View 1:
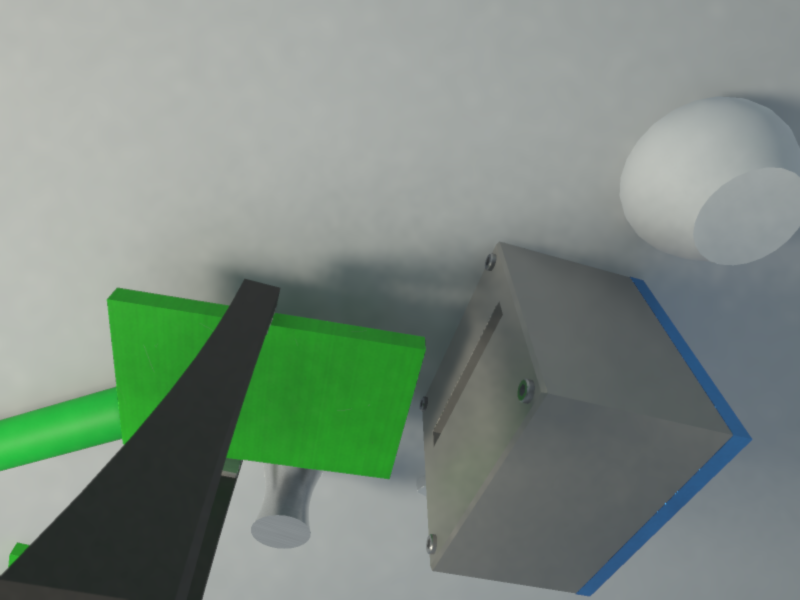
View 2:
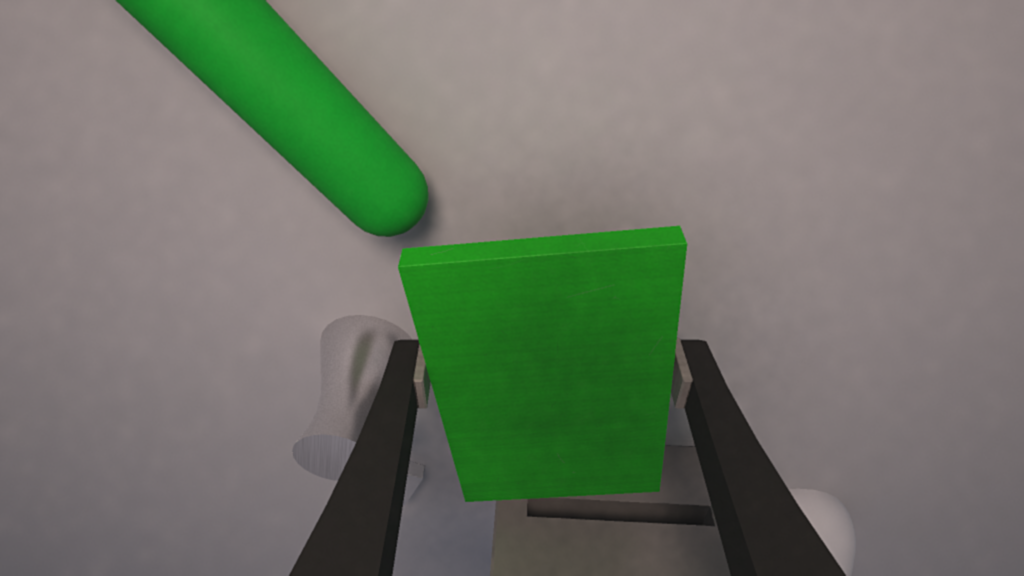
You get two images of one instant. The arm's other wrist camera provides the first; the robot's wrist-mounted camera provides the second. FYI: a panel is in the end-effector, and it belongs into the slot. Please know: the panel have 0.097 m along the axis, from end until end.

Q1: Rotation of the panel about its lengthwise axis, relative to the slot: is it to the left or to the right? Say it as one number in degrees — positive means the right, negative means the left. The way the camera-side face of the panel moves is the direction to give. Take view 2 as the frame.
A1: 3

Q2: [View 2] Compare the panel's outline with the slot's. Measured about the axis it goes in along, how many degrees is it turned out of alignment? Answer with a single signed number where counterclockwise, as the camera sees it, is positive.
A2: +3 degrees

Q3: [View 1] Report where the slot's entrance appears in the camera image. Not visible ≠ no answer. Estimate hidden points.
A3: (463, 379)

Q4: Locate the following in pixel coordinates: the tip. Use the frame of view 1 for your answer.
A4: (406, 413)

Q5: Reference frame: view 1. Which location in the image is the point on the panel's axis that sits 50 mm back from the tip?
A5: (262, 392)

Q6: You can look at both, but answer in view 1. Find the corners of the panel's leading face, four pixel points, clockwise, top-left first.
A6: (425, 336), (426, 349), (389, 479), (390, 464)

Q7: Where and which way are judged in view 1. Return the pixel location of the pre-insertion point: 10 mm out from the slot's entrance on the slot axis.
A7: (435, 373)

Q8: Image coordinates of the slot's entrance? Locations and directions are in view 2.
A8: (619, 510)

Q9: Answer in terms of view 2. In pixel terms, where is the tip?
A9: (560, 487)

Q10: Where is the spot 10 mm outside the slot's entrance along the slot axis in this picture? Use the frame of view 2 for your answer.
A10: (622, 495)

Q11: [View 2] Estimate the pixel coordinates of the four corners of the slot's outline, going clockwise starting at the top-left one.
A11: (527, 496), (710, 505), (714, 525), (526, 516)

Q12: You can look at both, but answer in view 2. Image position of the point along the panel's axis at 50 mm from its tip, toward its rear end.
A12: (551, 387)

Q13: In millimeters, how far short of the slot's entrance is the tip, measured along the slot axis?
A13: 13.7 mm

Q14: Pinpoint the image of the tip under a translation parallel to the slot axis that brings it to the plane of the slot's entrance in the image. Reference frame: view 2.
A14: (558, 508)

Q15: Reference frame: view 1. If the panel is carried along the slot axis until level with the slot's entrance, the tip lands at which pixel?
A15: (442, 420)

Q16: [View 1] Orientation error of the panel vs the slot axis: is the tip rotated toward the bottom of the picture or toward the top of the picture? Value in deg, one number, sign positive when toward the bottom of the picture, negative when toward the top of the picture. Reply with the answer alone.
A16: -4

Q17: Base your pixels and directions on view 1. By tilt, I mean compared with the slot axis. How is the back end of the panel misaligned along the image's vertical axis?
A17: Tilted down
